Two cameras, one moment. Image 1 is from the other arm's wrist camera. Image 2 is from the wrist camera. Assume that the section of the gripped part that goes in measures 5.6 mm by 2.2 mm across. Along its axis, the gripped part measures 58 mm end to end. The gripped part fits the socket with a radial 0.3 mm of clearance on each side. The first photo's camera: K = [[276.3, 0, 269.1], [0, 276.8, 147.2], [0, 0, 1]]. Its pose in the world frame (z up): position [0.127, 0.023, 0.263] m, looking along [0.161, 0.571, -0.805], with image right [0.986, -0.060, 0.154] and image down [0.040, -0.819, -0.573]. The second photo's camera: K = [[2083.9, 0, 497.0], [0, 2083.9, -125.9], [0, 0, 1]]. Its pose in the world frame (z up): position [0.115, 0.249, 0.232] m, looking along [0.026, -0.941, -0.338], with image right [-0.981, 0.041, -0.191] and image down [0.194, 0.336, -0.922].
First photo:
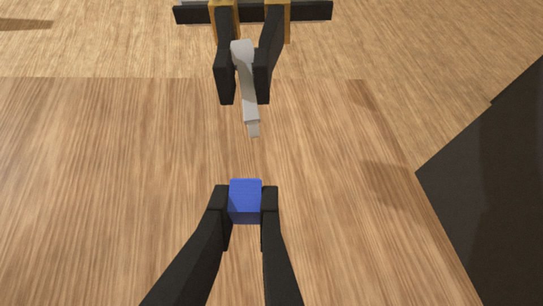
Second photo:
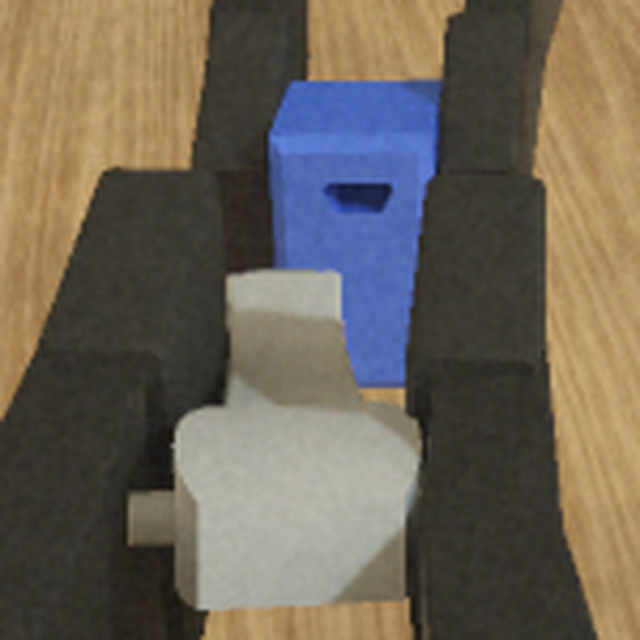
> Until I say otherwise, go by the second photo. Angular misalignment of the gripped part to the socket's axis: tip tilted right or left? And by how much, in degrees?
6° left

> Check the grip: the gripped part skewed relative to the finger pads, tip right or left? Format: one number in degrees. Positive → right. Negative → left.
-9

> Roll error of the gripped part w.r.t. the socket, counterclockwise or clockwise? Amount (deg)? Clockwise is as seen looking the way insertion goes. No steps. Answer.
2° clockwise

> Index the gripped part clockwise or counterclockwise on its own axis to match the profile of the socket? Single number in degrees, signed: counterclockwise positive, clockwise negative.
2

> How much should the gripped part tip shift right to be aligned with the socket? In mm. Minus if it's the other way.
4.2

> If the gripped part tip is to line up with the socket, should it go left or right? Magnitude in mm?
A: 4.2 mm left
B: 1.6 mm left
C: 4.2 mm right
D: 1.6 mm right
C

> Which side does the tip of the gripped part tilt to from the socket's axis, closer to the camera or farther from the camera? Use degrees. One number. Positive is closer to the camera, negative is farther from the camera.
-13

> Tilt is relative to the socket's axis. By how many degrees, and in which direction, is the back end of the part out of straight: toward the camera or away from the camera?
13°, toward the camera

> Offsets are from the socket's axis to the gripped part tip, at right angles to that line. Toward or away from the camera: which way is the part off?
Toward the camera

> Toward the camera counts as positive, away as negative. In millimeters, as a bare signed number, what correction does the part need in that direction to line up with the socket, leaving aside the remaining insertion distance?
-1.3
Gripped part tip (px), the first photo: (254, 137)
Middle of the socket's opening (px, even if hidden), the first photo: (245, 181)
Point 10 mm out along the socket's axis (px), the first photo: (246, 162)
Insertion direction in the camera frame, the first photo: [-0.01, 0.88, -0.47]
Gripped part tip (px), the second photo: (280, 280)
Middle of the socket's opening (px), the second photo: (358, 199)
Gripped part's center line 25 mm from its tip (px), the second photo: (287, 370)
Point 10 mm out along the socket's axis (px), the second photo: (346, 244)
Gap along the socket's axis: 22.8 mm
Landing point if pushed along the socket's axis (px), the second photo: (316, 172)
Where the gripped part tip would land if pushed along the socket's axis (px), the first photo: (252, 179)
